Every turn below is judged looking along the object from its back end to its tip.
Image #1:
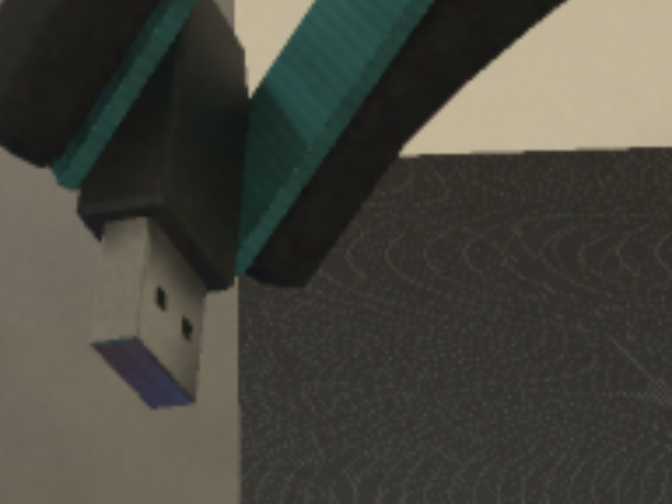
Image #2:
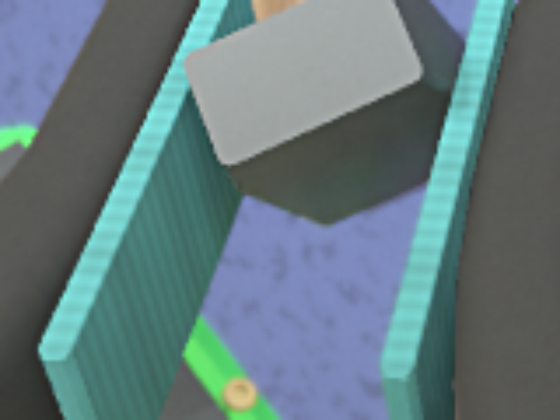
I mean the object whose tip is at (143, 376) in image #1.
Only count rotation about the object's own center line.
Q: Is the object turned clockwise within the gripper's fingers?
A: no
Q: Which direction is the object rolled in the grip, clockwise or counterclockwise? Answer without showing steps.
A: counterclockwise
